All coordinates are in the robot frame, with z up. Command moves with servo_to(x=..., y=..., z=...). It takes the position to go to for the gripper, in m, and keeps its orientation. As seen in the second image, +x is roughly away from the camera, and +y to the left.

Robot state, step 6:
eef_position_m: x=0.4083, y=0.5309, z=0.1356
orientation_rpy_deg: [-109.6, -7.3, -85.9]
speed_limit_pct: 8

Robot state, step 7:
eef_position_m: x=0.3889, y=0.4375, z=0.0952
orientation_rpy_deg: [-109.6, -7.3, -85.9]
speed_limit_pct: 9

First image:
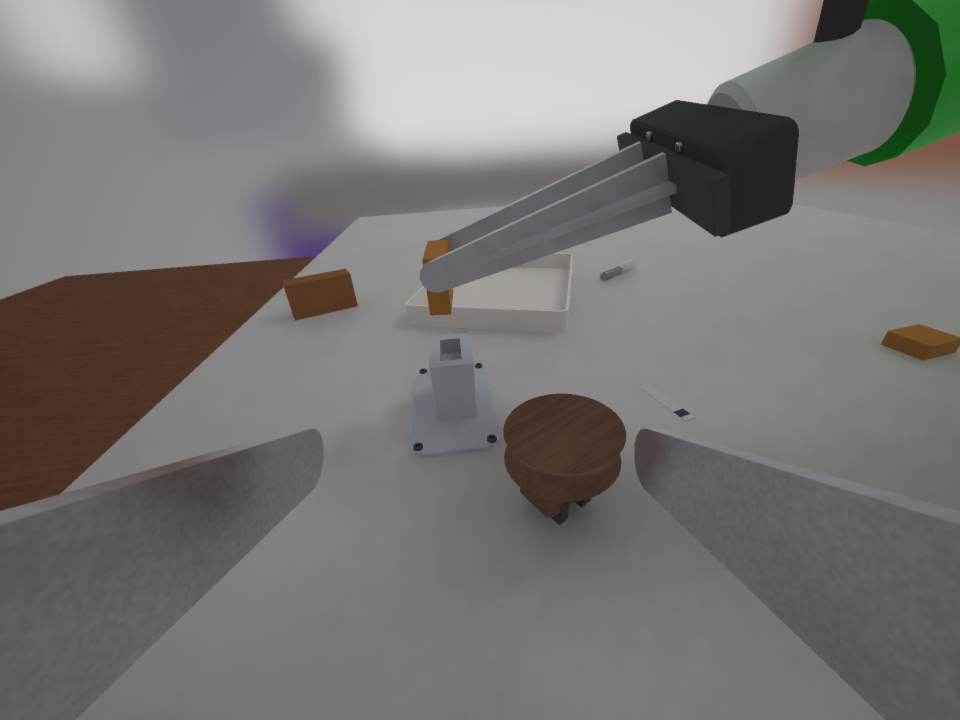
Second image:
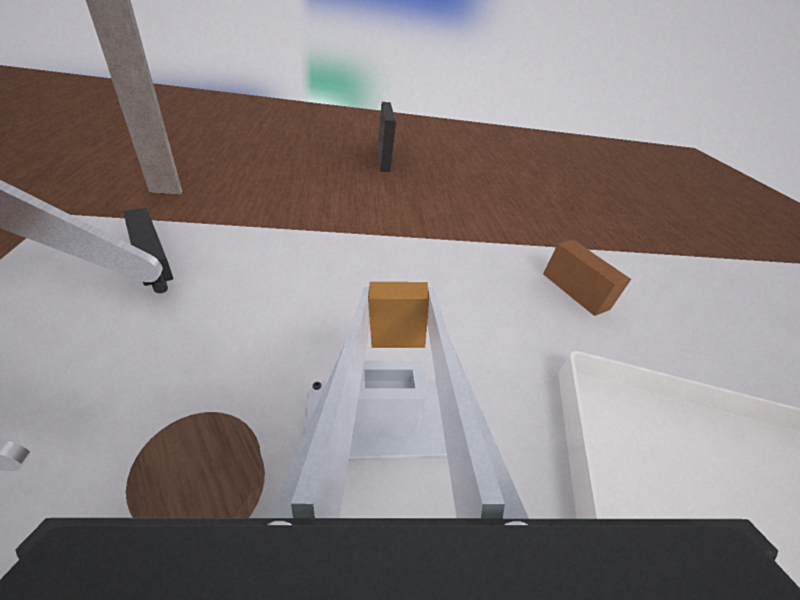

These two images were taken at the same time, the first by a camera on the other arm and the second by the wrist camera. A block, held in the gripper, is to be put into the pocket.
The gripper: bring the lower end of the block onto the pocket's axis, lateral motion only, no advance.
servo_to(x=0.3869, y=0.4384, z=0.0952)
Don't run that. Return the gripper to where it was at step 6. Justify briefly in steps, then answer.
Now at x=0.3889, y=0.4375, z=0.0952
Move by x=0.0194, y=0.0934, z=0.0404
x: 0.3889 + 0.0194 = 0.4083
y: 0.4375 + 0.0934 = 0.5309
z: 0.0952 + 0.0404 = 0.1356
Answer: servo_to(x=0.4083, y=0.5309, z=0.1356)
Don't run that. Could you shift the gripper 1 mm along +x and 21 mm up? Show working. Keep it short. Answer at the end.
Now at x=0.3889, y=0.4375, z=0.0952
Move by x=0.0010, y=0.0000, z=0.0210
x: 0.3889 + 0.0010 = 0.3899
y: 0.4375 + 0.0000 = 0.4375
z: 0.0952 + 0.0210 = 0.1162
Answer: servo_to(x=0.3899, y=0.4375, z=0.1162)
